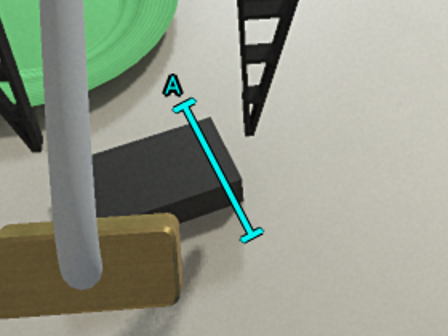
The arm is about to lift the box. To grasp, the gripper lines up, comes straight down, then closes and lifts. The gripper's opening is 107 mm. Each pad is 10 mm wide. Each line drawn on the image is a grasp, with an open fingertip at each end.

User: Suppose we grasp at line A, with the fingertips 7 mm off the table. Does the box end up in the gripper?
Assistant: Yes
